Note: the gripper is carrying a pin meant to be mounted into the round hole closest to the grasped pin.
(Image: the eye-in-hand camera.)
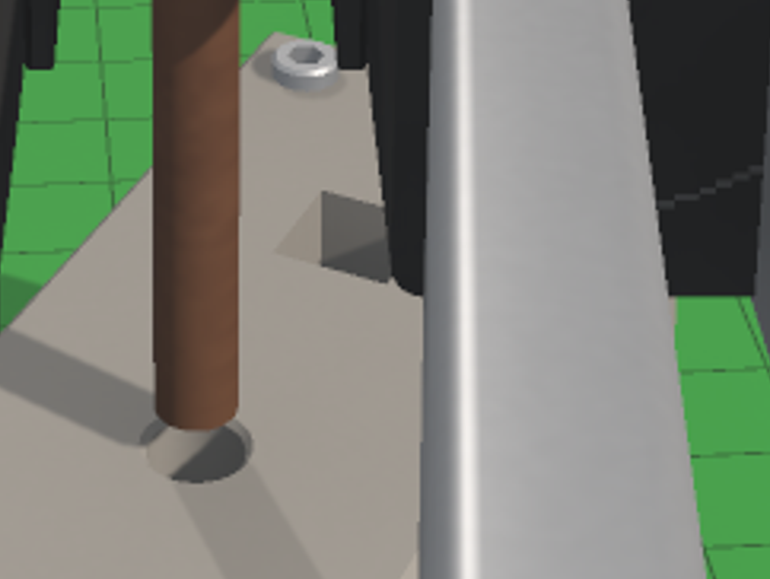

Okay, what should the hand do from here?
It's lined up and straight, so push it straight in.
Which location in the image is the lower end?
(196,404)
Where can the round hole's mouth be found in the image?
(196,445)
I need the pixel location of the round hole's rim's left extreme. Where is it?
(146,445)
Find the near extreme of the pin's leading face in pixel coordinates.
(196,431)
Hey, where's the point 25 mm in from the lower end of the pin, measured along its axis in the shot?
(196,48)
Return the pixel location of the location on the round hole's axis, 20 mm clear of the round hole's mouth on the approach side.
(196,165)
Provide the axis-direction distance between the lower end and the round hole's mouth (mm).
3.0 mm
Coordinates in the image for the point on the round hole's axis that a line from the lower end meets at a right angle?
(196,404)
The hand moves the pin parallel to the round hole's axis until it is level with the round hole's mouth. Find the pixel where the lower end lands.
(196,445)
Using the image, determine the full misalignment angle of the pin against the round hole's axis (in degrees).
0°
